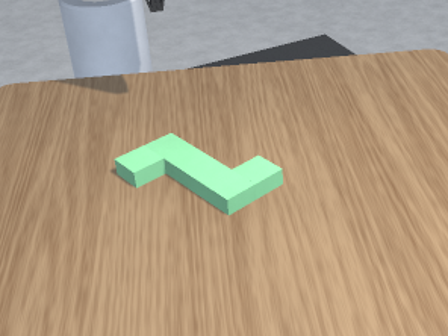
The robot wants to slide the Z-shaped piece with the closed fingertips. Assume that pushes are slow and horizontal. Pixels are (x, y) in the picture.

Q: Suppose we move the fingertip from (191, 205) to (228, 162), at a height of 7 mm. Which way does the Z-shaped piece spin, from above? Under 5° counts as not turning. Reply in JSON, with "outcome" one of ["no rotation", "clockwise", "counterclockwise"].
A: {"outcome": "counterclockwise"}
